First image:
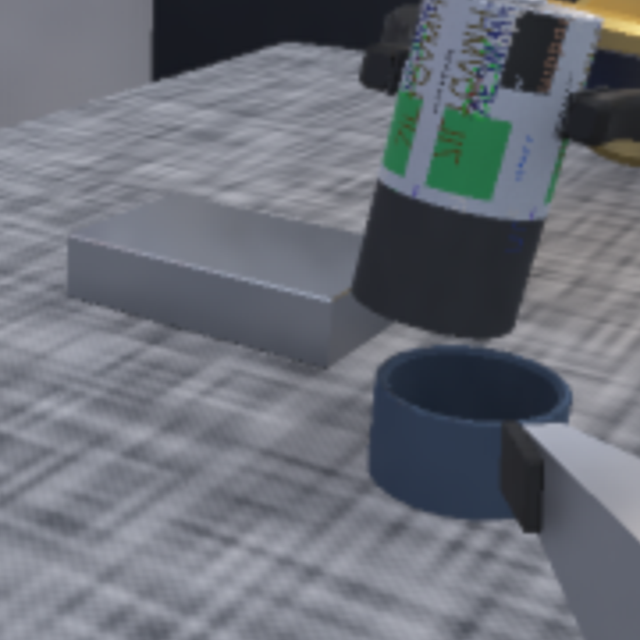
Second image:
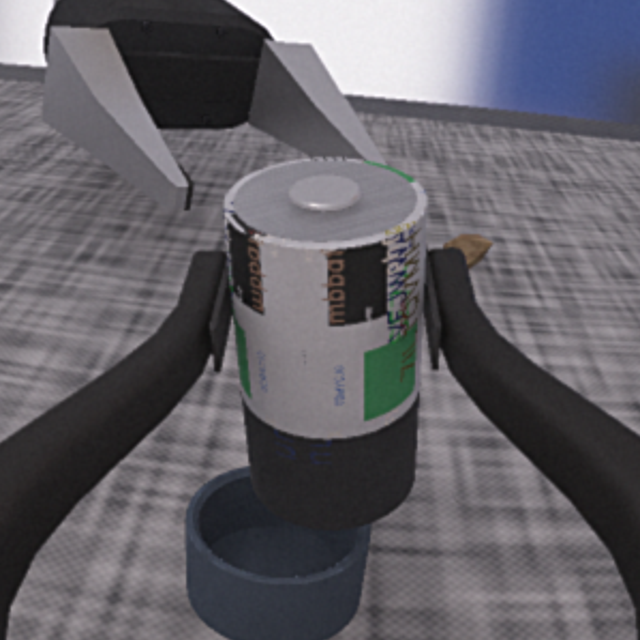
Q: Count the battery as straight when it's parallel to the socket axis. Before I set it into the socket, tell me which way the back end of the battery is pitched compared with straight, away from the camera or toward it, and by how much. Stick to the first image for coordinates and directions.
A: Away from the camera by 5°

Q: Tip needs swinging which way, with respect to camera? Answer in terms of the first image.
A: Away from the camera.

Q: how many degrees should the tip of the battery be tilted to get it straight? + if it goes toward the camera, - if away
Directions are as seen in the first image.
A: -5°

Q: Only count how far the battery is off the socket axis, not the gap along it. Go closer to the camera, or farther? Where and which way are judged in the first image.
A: Closer.

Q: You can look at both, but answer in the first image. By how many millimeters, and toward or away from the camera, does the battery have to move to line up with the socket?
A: 2.8 mm toward the camera.

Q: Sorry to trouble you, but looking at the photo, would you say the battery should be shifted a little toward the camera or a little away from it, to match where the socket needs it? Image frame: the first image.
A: toward

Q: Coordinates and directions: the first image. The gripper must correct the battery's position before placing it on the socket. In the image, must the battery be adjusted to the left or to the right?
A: To the right

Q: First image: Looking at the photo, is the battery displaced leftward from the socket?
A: Yes

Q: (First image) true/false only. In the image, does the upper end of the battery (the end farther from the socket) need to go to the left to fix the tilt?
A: true

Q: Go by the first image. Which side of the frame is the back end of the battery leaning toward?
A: Right

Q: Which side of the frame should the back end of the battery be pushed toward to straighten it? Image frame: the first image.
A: Left
